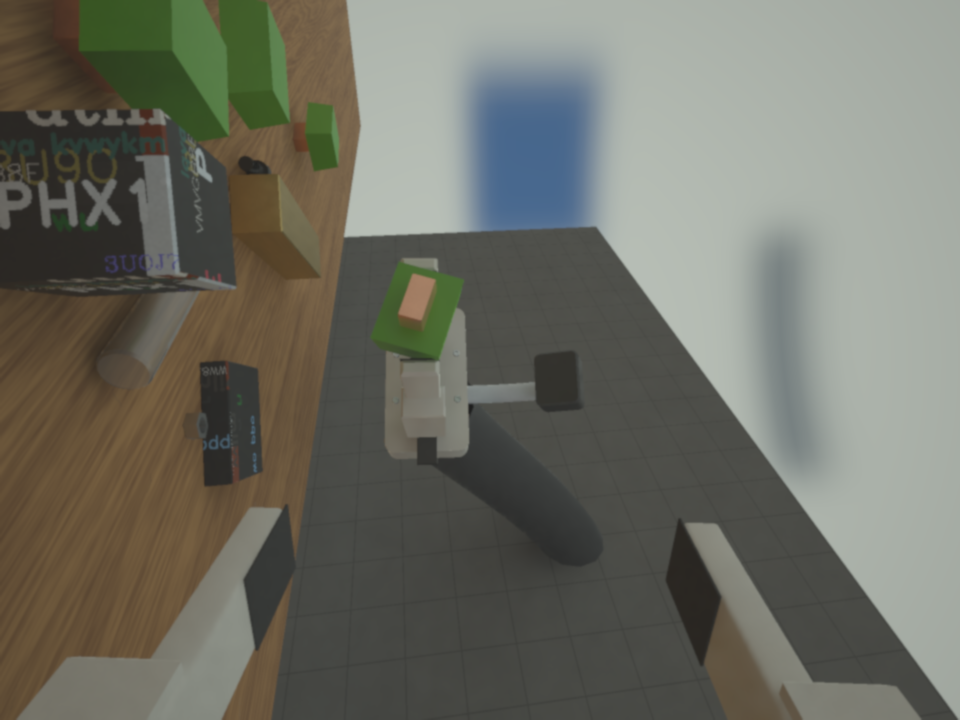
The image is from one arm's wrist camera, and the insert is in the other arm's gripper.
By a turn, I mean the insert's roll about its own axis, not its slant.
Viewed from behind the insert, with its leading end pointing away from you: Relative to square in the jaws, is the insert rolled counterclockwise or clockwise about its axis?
Counterclockwise
